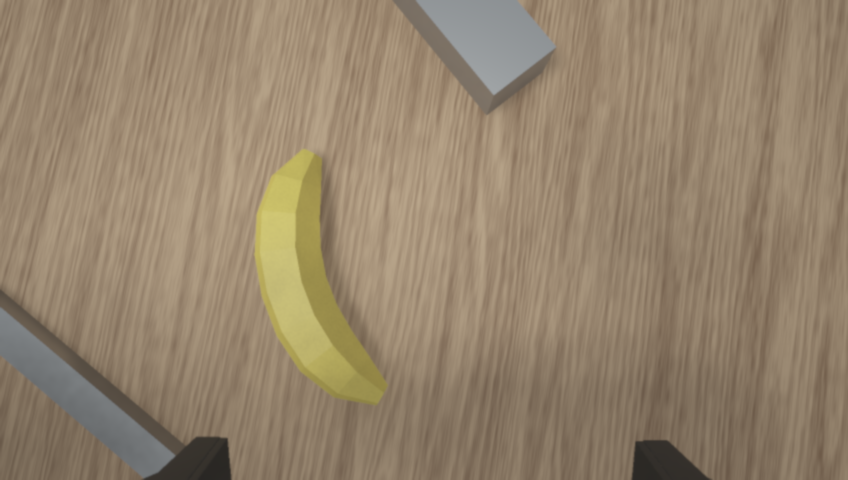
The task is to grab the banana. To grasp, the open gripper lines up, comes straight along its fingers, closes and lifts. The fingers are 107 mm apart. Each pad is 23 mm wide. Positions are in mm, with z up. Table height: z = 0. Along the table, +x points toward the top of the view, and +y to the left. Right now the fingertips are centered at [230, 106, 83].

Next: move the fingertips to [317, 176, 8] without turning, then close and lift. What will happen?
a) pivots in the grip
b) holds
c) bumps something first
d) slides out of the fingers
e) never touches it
b

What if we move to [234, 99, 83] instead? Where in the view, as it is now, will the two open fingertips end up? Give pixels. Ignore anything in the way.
[256, 460] and [654, 463]
